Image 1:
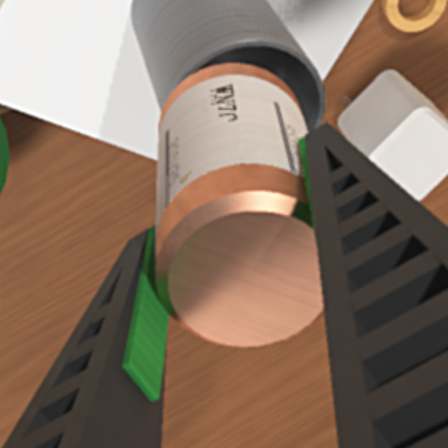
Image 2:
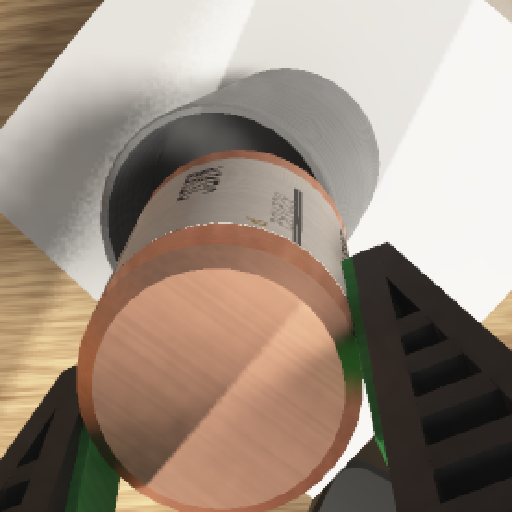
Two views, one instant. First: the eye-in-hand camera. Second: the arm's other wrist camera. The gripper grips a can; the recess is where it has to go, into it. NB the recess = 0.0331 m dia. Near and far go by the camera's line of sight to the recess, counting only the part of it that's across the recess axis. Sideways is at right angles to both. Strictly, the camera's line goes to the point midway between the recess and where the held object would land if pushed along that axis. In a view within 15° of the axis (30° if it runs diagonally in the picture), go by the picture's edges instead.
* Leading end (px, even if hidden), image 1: (230, 124)
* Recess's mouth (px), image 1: (248, 114)
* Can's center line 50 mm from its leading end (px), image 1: (251, 278)
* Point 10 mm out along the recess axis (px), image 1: (260, 137)
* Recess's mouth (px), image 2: (215, 224)
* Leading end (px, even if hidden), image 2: (241, 250)
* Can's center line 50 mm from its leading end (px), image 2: (218, 388)
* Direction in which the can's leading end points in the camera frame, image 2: [0.05, -0.16, 0.99]
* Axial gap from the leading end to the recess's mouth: 5.8 mm
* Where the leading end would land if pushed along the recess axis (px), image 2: (249, 241)
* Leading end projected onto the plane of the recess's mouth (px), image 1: (224, 111)

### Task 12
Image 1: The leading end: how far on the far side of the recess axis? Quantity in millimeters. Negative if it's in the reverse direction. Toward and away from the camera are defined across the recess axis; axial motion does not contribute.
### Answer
-3.5

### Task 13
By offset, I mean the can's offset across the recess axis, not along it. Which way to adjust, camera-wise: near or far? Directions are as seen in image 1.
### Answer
Far.

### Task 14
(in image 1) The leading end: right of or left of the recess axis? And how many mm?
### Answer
Left, 4.4 mm

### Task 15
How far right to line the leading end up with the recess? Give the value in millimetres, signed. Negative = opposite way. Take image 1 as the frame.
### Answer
+4.4

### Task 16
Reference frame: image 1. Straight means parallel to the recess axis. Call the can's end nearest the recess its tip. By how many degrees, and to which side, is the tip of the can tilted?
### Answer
8° to the right

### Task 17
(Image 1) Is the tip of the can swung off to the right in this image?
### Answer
Yes.

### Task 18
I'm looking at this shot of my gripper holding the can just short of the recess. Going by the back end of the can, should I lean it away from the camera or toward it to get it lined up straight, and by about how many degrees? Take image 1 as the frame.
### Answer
Away from the camera, 5°

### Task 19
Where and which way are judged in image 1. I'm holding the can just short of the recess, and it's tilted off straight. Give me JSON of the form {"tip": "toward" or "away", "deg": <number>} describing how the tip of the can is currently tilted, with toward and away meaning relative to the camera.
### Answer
{"tip": "away", "deg": 5}
